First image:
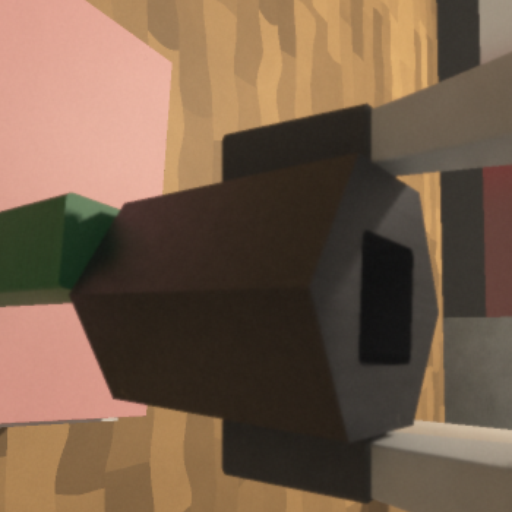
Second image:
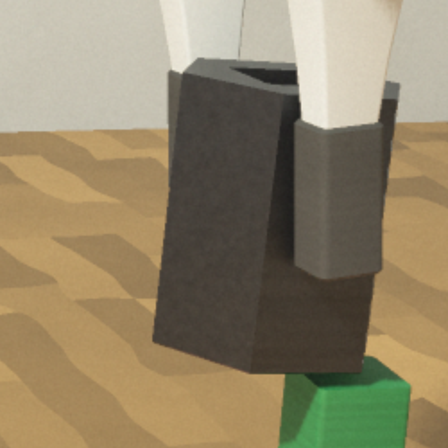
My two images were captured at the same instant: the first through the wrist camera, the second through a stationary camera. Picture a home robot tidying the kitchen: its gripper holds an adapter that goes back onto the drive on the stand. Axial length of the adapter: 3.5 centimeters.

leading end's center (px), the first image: [159, 304]
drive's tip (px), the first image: [102, 249]
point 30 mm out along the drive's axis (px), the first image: [292, 220]
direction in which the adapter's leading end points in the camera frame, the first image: [-0.76, 0.00, 0.65]
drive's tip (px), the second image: [348, 372]
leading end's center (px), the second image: [261, 343]
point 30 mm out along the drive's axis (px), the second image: [370, 145]
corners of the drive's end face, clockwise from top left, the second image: [283, 357], [372, 355], [414, 387], [321, 390]
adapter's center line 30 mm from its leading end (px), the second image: [288, 117]
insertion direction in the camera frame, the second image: [-0.06, 0.98, 0.21]
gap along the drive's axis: 2.0 mm
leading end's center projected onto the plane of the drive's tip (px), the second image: [259, 358]
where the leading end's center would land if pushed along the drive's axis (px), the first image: [150, 304]
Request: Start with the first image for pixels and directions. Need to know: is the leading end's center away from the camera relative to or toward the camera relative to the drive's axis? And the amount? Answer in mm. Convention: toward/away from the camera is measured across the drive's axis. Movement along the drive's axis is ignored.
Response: away, 7.9 mm
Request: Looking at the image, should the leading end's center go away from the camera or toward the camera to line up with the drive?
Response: toward
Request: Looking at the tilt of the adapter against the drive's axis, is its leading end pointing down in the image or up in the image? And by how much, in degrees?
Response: up, 1°
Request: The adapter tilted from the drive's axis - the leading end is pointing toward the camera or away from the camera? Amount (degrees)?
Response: away, 3°
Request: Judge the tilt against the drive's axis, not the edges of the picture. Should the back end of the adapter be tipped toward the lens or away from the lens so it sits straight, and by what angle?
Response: Away from the lens, 3°
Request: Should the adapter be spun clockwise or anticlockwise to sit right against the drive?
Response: clockwise
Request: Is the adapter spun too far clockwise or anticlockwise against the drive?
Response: anticlockwise
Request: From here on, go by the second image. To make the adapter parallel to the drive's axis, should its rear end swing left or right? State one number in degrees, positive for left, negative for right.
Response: 2
